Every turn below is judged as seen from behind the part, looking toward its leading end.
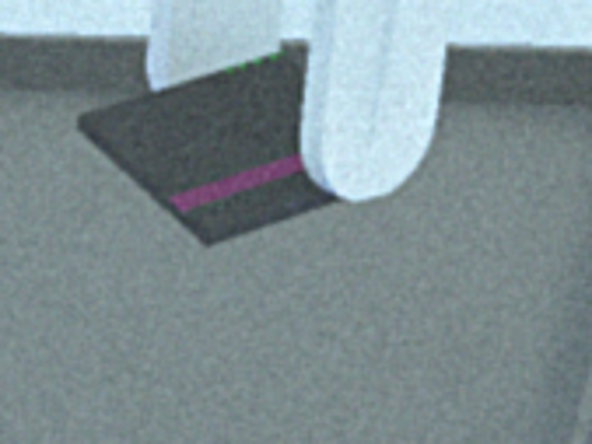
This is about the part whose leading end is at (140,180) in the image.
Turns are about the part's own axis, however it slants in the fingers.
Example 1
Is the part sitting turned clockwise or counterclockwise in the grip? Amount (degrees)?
counterclockwise, 16°
